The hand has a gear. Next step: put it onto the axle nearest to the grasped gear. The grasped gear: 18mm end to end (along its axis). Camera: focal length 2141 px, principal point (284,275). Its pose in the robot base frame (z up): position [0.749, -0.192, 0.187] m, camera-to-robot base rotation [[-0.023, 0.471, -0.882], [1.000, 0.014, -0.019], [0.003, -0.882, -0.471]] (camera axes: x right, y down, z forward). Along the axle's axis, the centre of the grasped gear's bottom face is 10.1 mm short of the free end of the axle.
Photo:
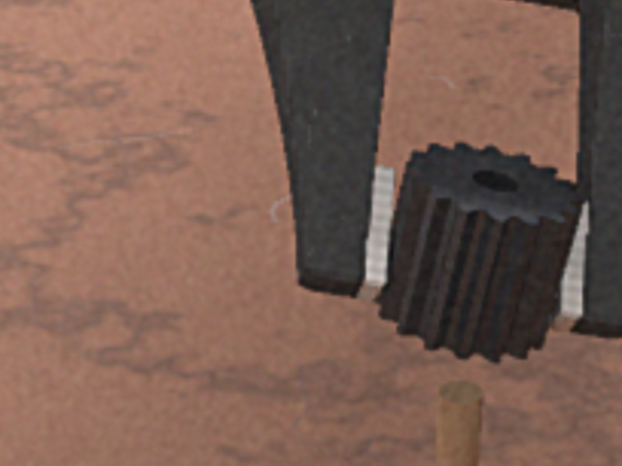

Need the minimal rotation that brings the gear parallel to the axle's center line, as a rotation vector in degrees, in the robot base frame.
[11, 1, 0]
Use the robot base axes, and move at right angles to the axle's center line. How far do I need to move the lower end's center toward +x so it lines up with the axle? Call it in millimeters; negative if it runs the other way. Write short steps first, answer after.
Move to the right ≈ 0.5 mm, along [0.07, 1.00, 0.00]
Move further from the camera ≈ 0.1 mm, along [-1.00, 0.07, 0.00]
x: 0.5 × 0.07 + 0.1 × -1.0 = -0.1 mm
Answer: -0.1
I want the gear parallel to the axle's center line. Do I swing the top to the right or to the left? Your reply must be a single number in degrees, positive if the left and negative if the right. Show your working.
Lower end at (460,317)
10 mm back along its center line: (479,241)
If it were straight, that would be at (463,240)
The difference has a component of 16.2 px to the right
At about 8.8 px/mm, that's 16.2 / 8.8 = 1.8 mm
Its top leans asin(1.8 / 10) = 10° that way, so its lower end points to the left
Answer: 10
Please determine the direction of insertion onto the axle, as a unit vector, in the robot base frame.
[0.00, 0.00, -1.00]
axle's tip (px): (461,391)
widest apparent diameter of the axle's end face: 44 px
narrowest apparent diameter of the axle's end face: 23 px
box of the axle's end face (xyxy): [438, 380, 483, 403]
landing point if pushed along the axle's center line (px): (456,391)
